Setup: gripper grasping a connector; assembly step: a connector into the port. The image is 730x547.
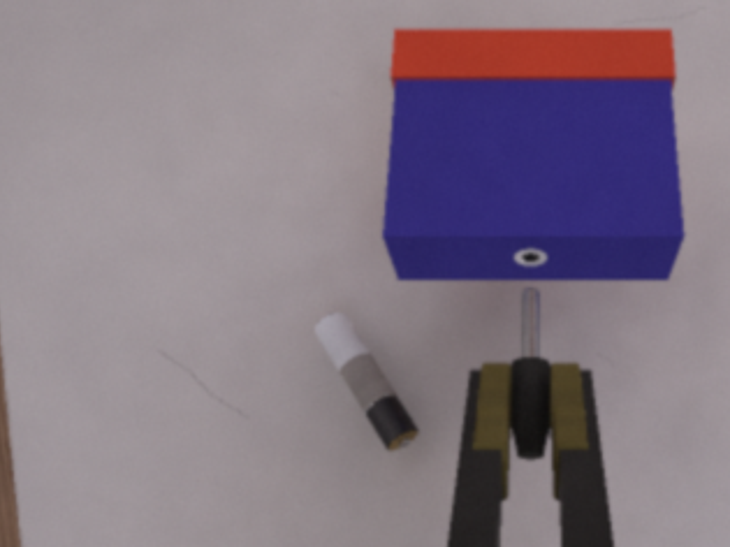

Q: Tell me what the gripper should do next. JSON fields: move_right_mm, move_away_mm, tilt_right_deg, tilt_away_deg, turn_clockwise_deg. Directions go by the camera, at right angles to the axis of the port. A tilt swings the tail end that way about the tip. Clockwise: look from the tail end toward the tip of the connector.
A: {"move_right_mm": 0.0, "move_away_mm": 0.0, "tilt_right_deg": 0, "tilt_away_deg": 0, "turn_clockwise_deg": 0}
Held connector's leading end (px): (530, 290)
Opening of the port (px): (530, 257)
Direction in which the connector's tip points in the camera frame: [0.00, -0.94, 0.35]
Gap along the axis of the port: 9 mm
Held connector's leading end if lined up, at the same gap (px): (530, 290)
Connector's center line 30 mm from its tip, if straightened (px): (530, 416)
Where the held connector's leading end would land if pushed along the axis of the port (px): (530, 257)
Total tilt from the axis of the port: 0°
